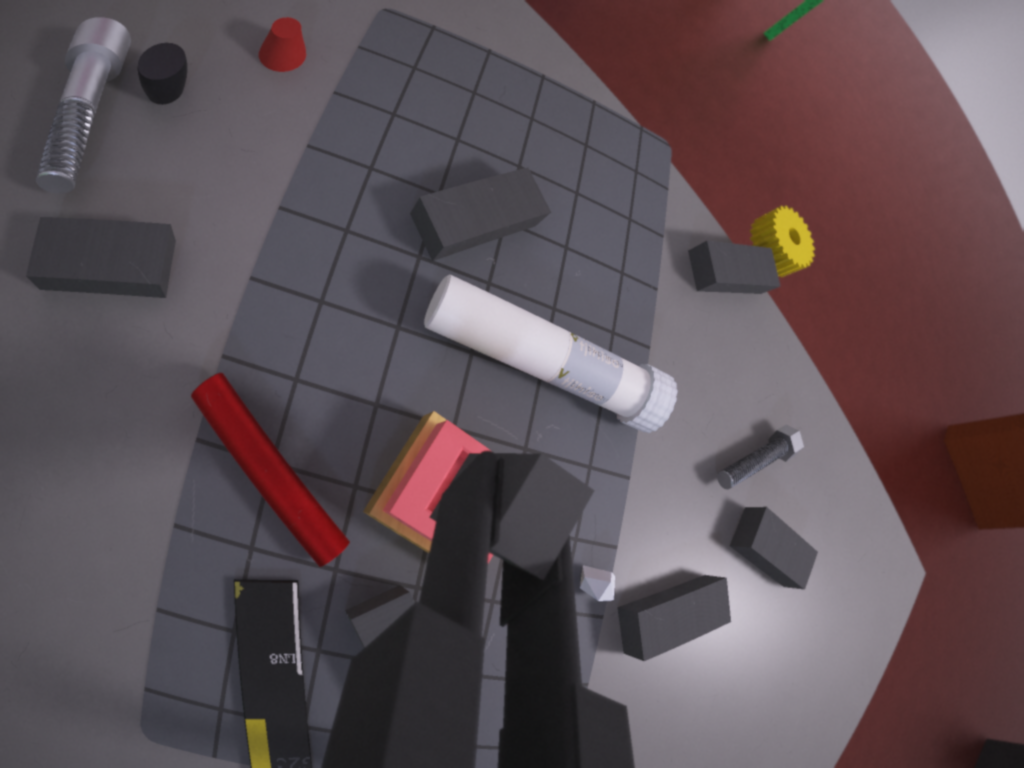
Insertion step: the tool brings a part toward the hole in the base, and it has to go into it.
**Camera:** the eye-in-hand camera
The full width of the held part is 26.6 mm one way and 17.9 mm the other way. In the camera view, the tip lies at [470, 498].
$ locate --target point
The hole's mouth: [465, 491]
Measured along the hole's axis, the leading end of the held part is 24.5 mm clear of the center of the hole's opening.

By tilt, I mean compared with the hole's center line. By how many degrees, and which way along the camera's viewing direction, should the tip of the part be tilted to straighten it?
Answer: 3° toward the camera
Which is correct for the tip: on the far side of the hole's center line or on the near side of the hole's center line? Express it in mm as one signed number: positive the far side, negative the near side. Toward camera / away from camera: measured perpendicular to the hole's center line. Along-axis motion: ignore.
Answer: -6.8
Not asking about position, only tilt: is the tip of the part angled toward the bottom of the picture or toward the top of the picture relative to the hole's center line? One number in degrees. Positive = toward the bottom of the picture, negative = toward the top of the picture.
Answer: -4
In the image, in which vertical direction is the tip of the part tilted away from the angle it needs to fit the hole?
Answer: Up
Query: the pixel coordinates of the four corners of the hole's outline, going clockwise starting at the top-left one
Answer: [463, 449], [500, 475], [466, 533], [427, 508]
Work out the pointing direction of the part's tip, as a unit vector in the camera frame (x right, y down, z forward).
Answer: [-0.35, 0.11, 0.93]
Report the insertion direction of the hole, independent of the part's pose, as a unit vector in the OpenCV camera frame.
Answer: [-0.41, 0.17, 0.90]
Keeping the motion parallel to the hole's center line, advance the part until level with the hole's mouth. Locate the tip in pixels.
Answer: [448, 497]
